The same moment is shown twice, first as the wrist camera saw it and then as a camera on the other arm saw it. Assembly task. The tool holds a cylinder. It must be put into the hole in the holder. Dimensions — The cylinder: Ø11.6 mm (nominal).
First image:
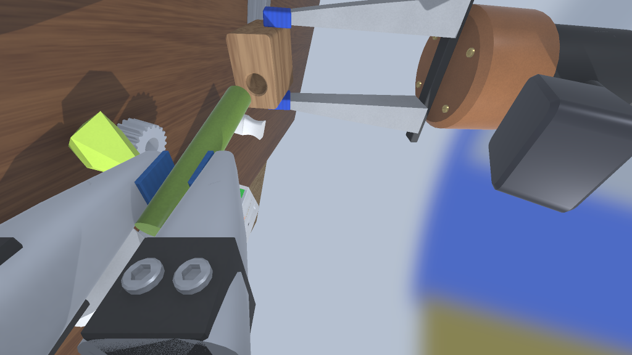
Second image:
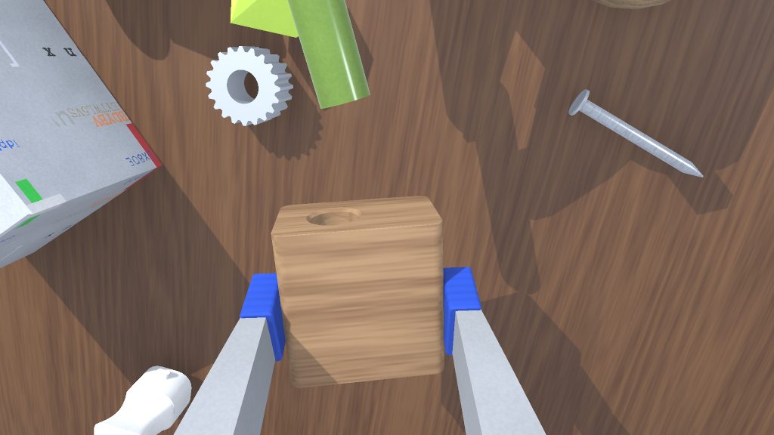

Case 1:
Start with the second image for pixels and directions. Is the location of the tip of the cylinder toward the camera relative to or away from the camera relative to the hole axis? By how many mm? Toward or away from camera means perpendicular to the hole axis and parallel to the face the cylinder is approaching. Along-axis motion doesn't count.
toward, 3 mm

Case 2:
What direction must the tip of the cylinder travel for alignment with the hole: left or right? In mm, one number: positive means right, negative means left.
-5

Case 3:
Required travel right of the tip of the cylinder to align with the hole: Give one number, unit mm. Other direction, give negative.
-5
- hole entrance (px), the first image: (255, 84)
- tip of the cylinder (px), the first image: (239, 96)
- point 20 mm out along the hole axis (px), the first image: (242, 99)
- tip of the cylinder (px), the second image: (345, 101)
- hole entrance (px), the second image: (334, 215)
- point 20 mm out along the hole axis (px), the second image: (327, 135)
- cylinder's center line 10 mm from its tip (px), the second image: (332, 56)
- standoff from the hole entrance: 28 mm
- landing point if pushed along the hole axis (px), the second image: (354, 217)
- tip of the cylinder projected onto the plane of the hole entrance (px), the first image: (258, 76)

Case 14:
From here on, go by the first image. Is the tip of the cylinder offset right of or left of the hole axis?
right

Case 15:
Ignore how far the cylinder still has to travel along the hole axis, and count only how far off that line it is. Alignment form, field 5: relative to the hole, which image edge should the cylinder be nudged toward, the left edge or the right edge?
Left edge
